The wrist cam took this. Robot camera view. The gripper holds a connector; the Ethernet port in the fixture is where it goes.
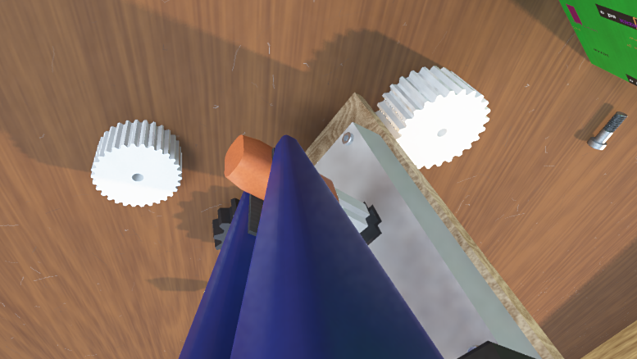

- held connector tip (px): (356, 219)
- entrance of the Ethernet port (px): (364, 224)
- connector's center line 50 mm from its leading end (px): (236, 156)
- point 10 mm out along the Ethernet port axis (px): (343, 218)
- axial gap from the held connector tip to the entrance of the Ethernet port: 4 mm
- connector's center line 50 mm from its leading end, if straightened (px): (231, 179)
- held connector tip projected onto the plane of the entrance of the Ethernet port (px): (364, 221)

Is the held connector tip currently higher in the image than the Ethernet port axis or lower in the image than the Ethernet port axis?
higher

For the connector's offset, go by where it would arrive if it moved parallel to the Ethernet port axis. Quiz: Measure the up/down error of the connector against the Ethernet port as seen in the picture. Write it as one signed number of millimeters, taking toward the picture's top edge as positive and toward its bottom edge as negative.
+1 mm

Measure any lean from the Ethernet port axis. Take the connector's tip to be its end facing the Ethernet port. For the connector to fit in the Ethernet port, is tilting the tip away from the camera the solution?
Yes

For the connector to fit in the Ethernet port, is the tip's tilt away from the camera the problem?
No

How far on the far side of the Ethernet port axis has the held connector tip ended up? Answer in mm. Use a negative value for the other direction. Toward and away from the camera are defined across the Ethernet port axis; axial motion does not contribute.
0

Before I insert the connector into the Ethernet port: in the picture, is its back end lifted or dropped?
Lifted

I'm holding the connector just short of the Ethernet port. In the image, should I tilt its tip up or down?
Up
